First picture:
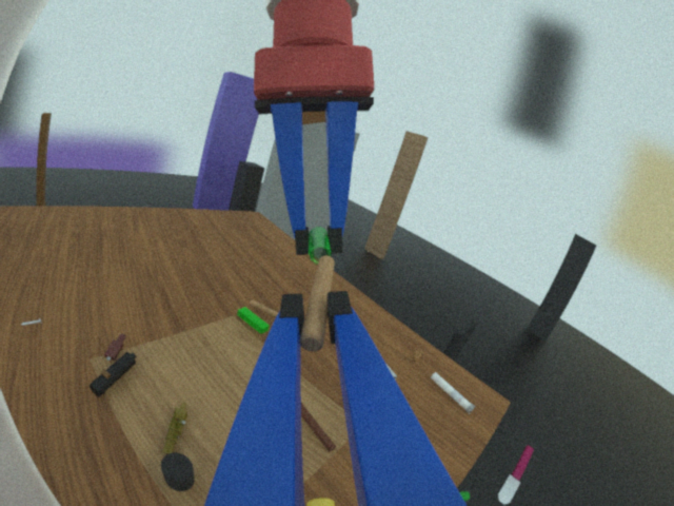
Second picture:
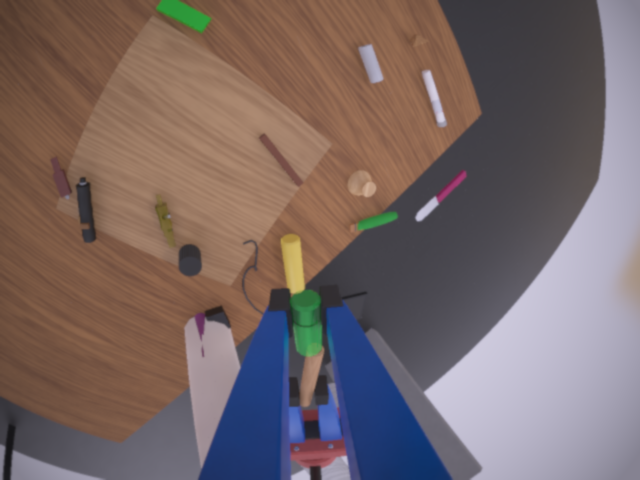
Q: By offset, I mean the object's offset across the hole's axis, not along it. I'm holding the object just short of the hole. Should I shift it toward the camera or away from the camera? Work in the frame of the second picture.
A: I should shift it toward the camera.
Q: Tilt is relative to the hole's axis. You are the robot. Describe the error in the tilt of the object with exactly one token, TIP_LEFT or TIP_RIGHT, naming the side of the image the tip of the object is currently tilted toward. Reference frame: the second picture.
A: TIP_RIGHT
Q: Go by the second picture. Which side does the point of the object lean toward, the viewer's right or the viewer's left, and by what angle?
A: The viewer's right, 8°
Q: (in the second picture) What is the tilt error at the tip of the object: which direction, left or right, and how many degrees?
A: Right, 8°
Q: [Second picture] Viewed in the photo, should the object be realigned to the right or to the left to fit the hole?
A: Left
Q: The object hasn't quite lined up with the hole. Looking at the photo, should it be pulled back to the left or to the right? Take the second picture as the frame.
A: It should be pulled back to the left.
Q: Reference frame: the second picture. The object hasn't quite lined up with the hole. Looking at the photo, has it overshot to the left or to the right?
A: It has overshot to the right.
